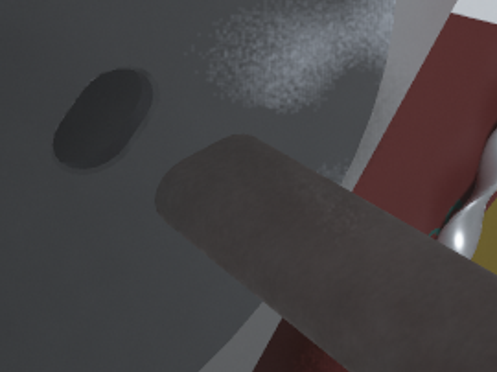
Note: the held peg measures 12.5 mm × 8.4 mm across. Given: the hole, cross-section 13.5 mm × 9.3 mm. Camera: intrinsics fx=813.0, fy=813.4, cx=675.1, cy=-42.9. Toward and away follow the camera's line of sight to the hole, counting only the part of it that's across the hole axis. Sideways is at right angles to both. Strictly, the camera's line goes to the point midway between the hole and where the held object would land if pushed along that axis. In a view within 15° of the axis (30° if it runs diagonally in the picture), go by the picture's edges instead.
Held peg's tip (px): (213, 178)
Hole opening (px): (107, 119)
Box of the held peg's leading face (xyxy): [154, 133, 266, 225]
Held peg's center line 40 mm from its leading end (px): (423, 321)
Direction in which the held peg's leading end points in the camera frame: [-0.79, -0.14, 0.60]
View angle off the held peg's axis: 32°
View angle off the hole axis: 34°
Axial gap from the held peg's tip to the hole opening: 22.9 mm
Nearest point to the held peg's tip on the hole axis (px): (214, 180)
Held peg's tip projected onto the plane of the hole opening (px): (106, 117)
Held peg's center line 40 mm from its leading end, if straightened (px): (473, 326)

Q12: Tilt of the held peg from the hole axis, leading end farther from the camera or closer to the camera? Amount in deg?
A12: Farther, 10°

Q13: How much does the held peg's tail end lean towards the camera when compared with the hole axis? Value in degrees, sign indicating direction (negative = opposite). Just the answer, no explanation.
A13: 10

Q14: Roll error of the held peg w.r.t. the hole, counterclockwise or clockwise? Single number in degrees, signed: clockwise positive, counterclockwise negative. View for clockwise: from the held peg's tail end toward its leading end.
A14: 37

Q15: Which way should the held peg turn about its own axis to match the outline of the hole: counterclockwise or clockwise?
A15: Counterclockwise

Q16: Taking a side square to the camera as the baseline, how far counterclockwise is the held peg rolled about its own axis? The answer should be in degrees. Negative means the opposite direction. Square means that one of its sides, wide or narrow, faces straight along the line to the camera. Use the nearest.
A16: -25
